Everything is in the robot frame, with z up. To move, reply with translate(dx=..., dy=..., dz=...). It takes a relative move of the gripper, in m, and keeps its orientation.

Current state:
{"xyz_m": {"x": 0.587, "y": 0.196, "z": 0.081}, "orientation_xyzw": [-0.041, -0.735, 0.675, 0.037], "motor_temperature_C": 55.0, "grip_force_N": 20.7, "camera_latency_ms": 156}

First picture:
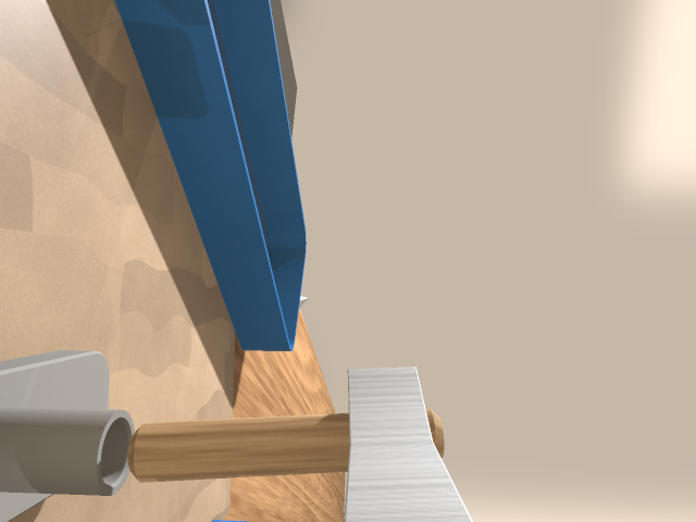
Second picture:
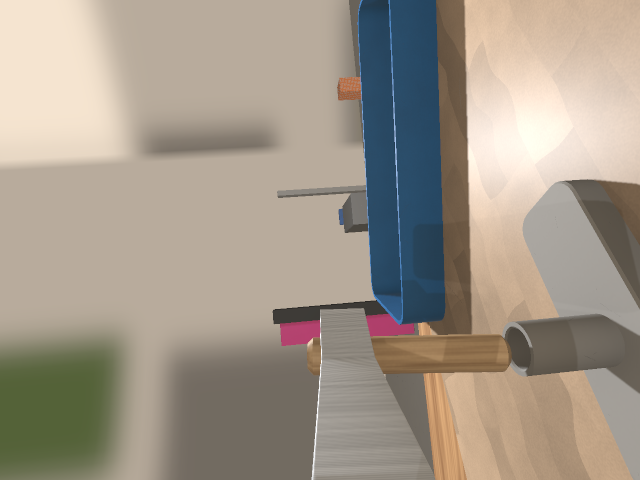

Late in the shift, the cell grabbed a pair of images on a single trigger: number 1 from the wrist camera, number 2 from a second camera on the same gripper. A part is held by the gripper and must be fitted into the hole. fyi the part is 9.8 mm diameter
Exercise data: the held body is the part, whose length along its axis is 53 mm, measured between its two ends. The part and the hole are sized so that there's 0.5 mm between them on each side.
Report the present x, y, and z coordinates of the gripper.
{"x": 0.587, "y": 0.196, "z": 0.081}
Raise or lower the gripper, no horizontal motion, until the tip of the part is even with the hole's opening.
translate(dx=0.000, dy=0.000, dz=-0.003)
